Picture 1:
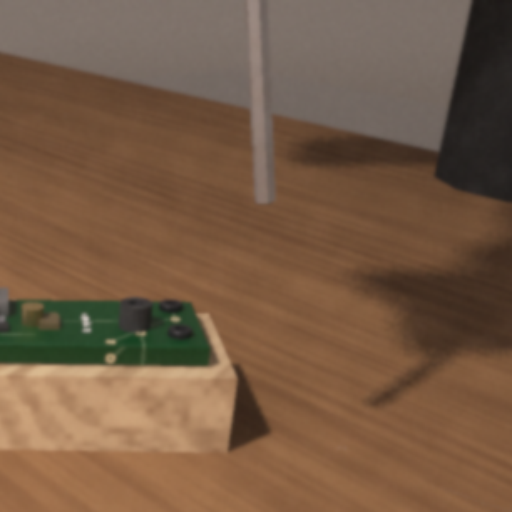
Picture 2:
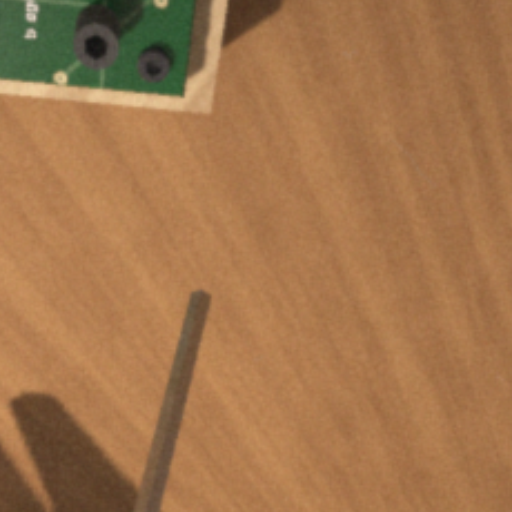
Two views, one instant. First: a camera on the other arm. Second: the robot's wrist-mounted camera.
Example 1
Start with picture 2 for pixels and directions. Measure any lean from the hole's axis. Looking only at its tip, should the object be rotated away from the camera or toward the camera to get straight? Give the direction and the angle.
Toward the camera, 1.6°
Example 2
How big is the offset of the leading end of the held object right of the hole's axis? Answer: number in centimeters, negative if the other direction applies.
1.72
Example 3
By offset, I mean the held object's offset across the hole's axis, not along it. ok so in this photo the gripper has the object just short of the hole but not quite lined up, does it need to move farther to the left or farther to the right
farther to the left
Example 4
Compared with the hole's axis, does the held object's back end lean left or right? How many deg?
Left, 10.2°
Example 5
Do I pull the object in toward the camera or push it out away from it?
Pull it in toward the camera, 22.5 mm.
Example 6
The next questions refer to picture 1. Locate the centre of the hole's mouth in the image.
(136, 302)
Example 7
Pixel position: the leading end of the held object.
(265, 202)
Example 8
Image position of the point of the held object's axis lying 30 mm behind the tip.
(256, 18)
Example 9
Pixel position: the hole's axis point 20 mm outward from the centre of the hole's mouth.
(144, 206)
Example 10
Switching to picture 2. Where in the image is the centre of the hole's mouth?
(95, 47)
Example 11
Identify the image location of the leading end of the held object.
(200, 297)
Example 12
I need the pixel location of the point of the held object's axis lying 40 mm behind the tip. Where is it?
(150, 499)
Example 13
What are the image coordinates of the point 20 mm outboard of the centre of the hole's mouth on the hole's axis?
(88, 129)
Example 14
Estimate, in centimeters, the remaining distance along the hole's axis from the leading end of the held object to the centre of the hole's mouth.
2.69 cm
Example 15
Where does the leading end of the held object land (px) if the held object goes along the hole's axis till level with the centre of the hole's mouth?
(199, 186)
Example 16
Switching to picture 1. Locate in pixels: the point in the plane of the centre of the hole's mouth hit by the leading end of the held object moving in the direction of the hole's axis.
(245, 344)
